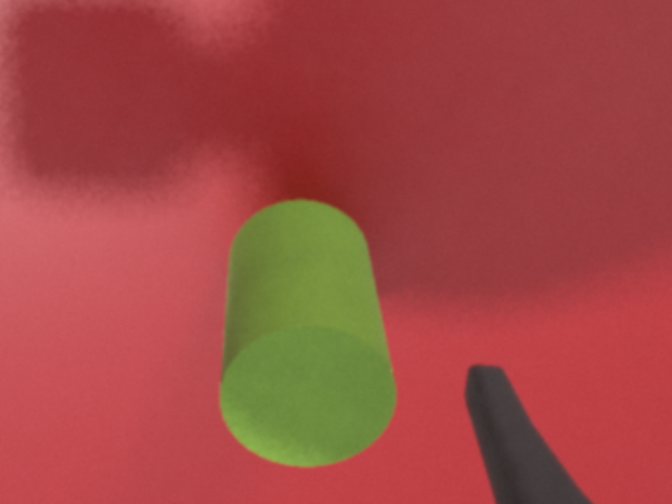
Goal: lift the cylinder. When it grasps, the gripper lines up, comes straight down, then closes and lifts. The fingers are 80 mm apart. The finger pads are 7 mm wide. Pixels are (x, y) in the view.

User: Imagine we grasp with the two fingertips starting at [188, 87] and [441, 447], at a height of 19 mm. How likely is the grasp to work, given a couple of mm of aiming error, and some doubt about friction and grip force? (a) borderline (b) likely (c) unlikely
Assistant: a
